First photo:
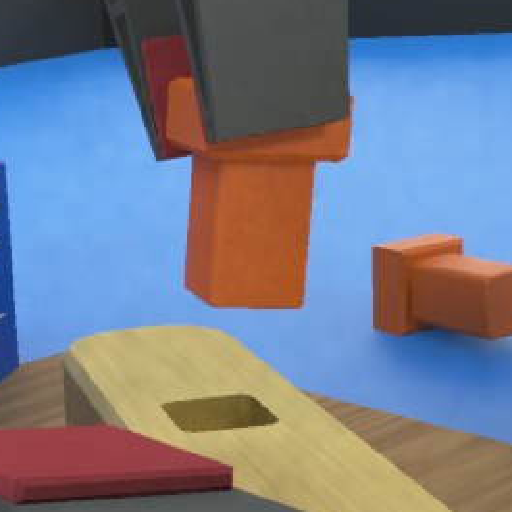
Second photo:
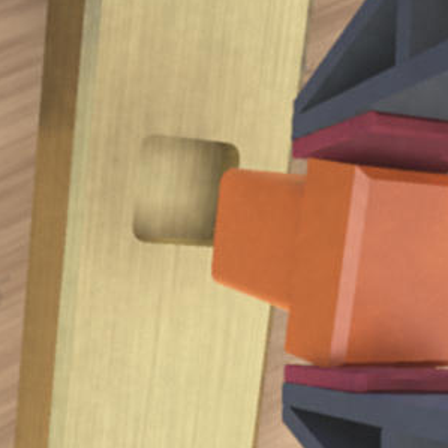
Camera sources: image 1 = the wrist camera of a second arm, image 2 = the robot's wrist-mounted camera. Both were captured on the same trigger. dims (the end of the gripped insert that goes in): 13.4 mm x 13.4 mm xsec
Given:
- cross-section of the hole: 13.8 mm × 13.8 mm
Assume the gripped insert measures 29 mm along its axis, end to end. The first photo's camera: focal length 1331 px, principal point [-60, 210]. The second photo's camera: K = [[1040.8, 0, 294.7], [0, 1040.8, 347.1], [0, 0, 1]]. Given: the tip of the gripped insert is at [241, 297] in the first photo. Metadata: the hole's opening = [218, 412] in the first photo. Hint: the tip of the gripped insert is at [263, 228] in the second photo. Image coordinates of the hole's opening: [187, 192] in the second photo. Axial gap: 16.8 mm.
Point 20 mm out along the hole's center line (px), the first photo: [212, 274]
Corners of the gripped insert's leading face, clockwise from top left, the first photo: [179, 286], [271, 288], [307, 309], [209, 308]
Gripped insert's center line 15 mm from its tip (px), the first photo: [249, 189]
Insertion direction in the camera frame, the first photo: [0.08, 0.98, 0.17]
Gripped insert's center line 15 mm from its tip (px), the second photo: [338, 249]
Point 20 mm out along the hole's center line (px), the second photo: [250, 212]
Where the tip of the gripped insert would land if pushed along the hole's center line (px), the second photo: [209, 210]
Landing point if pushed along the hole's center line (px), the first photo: [246, 414]
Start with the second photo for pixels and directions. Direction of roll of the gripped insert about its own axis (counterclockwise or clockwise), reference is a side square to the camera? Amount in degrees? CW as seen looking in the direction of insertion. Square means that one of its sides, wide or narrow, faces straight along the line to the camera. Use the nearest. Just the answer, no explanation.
10° counterclockwise
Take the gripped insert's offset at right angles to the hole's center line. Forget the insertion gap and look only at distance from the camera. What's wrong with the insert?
Too far from the camera.
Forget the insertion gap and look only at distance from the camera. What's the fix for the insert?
Move it toward the camera.
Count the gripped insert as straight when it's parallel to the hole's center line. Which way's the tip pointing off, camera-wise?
Toward the camera.
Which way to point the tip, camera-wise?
Away from the camera.
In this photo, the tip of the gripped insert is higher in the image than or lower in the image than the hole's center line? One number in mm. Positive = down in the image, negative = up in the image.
1.3
